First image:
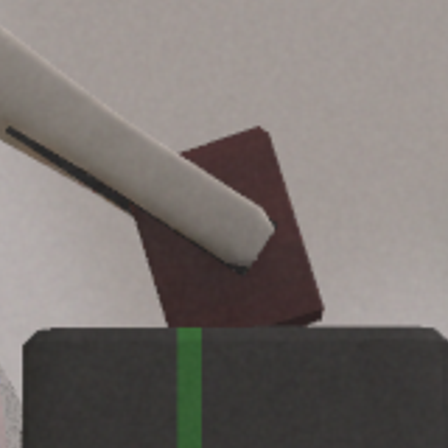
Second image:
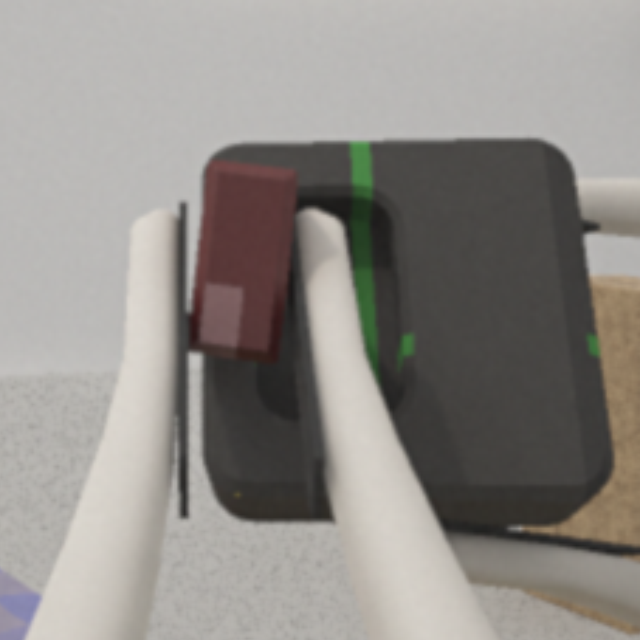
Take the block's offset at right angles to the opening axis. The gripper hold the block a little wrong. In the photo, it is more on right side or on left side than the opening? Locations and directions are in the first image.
Right side
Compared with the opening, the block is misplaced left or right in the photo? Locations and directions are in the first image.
Right
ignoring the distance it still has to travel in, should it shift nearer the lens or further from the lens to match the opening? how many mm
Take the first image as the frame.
nearer the lens, 8.5 mm
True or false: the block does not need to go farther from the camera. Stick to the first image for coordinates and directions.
True
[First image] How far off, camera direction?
8.5 mm too far from the camera.
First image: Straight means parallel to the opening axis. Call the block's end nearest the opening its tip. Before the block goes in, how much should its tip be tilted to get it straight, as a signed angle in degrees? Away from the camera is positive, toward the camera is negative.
-5°
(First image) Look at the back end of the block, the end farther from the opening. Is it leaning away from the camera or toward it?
Toward it
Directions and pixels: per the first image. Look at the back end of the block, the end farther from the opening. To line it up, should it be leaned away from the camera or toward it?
Away
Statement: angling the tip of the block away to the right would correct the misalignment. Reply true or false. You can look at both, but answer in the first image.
false
